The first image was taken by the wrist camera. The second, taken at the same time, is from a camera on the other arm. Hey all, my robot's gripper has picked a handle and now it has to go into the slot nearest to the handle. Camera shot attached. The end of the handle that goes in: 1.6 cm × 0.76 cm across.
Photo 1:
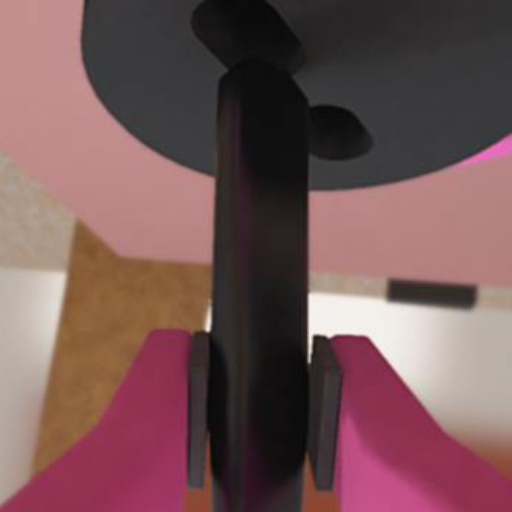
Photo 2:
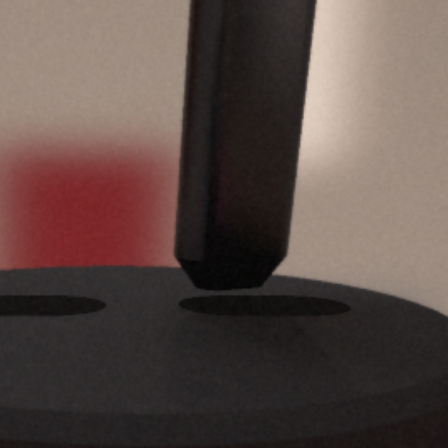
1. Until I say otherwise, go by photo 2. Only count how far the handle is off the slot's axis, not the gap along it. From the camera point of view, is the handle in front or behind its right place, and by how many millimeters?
In front, 1.0 mm
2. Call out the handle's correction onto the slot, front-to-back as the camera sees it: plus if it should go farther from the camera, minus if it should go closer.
+1.0 mm
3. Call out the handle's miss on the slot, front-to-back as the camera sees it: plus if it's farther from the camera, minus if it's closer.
-1.0 mm
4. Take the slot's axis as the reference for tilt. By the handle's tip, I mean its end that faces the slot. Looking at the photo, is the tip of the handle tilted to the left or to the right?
To the left.
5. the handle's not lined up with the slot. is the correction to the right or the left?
to the right
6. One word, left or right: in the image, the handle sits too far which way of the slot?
left
